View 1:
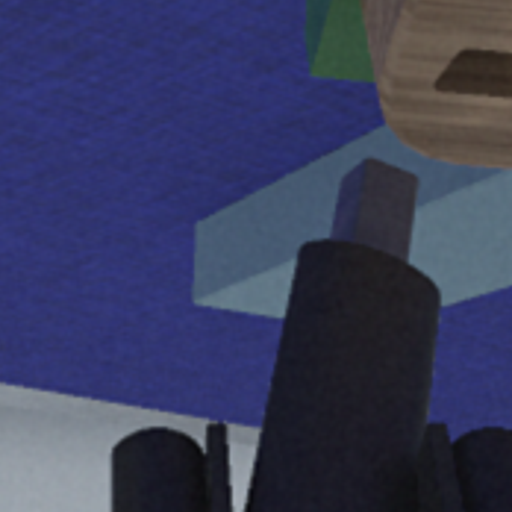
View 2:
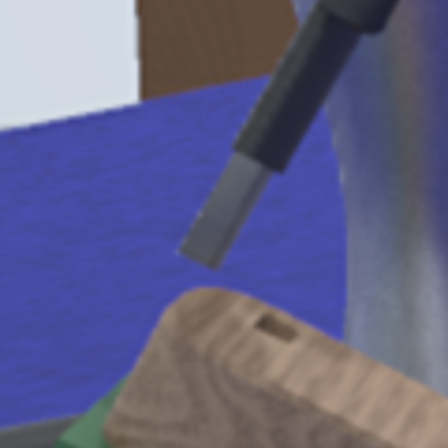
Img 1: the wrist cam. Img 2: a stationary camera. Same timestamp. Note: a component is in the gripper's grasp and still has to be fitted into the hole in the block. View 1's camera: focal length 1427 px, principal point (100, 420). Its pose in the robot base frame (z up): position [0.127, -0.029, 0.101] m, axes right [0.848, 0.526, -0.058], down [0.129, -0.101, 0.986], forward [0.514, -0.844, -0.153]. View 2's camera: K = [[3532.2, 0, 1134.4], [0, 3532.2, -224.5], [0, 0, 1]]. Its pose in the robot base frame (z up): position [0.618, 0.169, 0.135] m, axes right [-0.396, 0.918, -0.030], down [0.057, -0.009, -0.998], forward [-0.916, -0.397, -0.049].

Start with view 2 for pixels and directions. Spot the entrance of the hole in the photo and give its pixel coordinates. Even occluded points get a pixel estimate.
(276, 328)

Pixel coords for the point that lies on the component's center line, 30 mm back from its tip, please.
(309, 69)

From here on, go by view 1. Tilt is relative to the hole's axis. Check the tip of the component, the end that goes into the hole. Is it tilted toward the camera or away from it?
Away from it

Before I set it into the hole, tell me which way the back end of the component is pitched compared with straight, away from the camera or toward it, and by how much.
Toward the camera by 6°

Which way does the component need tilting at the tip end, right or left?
Left

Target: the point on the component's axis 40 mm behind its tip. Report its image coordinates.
(340, 455)

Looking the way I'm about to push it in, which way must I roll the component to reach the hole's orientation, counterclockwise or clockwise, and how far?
Counterclockwise, 10°.

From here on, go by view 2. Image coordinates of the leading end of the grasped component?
(198, 262)

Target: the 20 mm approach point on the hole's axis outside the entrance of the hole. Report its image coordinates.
(347, 199)

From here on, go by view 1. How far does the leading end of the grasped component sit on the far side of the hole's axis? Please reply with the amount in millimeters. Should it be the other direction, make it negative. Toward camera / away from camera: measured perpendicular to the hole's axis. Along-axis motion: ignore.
9.6

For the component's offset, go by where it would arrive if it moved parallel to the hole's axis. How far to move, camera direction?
9.6 mm toward the camera.

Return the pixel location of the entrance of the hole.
(486, 73)

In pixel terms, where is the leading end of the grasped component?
(385, 179)

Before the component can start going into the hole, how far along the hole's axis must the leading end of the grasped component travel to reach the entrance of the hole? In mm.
1.2 mm

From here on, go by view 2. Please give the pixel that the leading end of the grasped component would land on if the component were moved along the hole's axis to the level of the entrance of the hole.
(194, 270)

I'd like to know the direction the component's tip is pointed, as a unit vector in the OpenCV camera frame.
[-0.46, 0.86, -0.21]

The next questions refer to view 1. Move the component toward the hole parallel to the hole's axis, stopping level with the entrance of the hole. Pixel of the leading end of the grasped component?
(383, 172)

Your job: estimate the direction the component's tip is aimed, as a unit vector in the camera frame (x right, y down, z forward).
[0.23, -0.74, 0.64]

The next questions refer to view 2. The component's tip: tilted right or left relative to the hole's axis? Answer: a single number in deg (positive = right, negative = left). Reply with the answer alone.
-1

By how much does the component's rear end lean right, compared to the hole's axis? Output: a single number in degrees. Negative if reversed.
1
